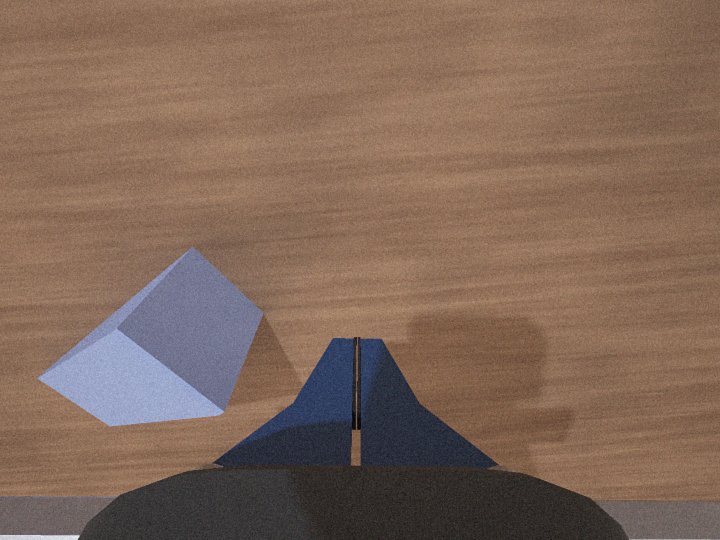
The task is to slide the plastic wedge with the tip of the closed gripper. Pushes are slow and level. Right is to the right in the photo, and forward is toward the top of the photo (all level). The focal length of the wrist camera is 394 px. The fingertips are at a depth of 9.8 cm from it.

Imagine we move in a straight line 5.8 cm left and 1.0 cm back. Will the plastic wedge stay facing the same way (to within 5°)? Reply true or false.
false
